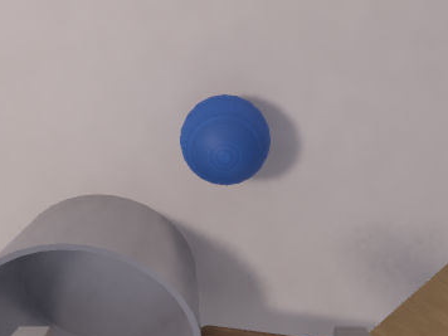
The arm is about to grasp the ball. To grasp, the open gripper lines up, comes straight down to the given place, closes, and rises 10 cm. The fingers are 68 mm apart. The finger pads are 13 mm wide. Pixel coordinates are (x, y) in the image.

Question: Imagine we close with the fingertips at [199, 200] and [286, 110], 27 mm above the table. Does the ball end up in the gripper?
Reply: Yes
